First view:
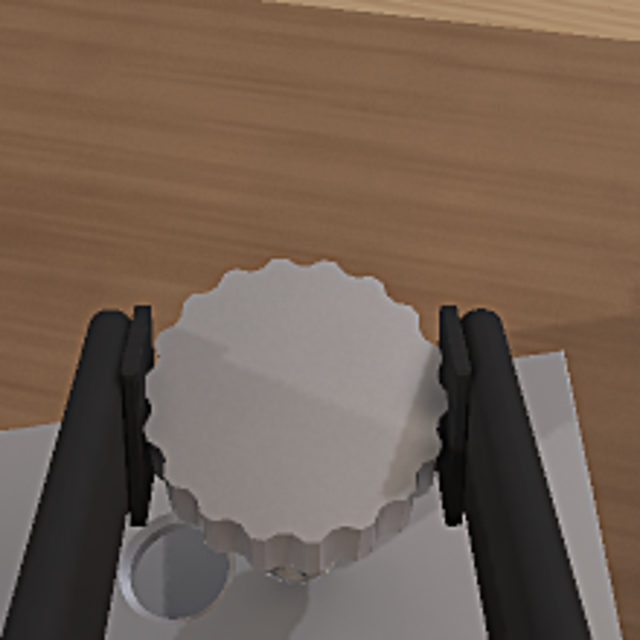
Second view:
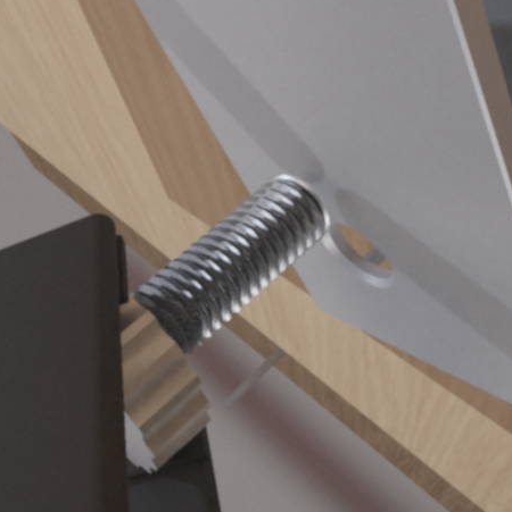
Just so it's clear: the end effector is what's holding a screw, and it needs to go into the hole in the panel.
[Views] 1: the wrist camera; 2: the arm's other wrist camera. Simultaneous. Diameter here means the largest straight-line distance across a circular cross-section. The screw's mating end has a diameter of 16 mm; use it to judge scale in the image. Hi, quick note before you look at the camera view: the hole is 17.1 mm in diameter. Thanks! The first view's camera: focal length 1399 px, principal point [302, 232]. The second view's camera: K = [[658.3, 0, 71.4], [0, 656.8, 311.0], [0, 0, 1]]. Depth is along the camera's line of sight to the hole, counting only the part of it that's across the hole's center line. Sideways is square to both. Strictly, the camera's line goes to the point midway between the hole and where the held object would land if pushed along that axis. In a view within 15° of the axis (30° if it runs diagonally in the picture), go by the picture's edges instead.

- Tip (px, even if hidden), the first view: [295, 536]
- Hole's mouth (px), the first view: [177, 566]
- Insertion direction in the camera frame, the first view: [0.17, 0.58, 0.79]
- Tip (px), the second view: [299, 205]
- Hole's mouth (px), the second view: [356, 255]
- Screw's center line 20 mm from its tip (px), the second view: [230, 264]
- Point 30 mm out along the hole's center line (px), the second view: [258, 349]
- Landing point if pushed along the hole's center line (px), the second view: [320, 184]
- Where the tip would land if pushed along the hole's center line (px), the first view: [302, 552]

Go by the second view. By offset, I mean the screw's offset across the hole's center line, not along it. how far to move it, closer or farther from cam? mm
farther, 14.3 mm

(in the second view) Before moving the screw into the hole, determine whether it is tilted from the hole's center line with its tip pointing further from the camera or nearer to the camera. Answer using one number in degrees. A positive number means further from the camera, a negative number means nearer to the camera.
+11.8

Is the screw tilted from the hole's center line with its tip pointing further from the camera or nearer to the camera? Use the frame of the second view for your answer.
Further

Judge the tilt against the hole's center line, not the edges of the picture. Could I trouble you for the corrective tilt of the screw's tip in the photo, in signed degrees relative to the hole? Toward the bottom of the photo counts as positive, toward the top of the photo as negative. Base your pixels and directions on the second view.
-2.5°

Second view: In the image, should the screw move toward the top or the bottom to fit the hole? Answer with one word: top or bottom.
bottom

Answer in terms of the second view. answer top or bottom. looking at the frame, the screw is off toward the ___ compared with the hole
top
